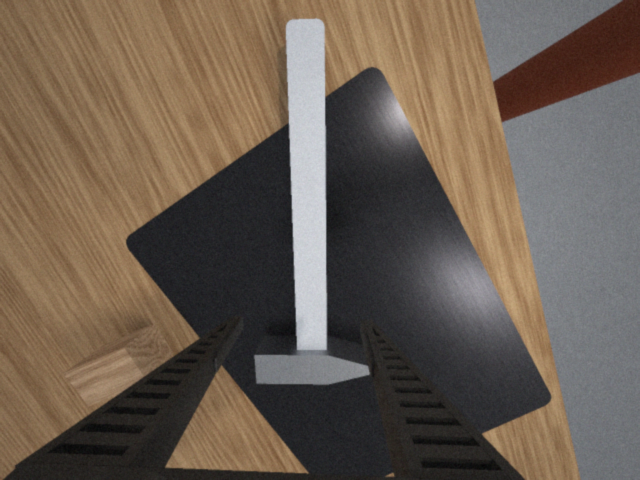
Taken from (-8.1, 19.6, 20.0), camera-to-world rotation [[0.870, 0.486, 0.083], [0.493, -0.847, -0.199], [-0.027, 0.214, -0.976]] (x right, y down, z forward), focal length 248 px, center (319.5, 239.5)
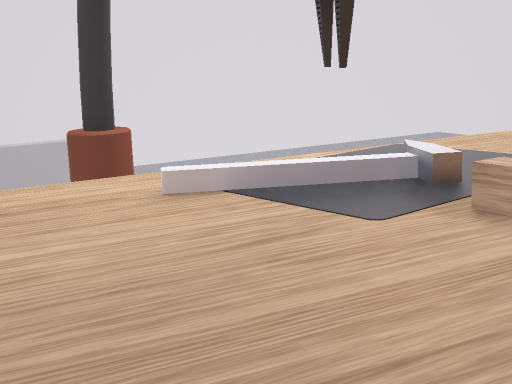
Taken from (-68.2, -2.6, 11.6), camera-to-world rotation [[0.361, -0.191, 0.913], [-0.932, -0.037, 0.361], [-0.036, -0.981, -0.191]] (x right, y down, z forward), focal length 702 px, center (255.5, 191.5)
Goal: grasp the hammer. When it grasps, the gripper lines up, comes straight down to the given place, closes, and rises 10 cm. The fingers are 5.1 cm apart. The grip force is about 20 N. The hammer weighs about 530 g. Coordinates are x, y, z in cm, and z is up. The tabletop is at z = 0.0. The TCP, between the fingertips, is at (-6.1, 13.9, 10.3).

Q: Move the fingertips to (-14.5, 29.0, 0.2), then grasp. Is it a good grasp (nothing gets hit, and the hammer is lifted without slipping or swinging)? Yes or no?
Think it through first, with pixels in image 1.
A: Open fingertips: (277, 15) and (351, 15)
Their height above the table: 0.2 cm
Way in: clear.
Between the pads: nothing. They close 0.9 cm to the side of it.
Answer: No

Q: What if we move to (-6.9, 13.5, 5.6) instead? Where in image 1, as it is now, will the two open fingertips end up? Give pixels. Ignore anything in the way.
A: (253, 281) and (335, 283)

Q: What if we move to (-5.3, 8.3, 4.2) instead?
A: (247, 342) and (318, 344)
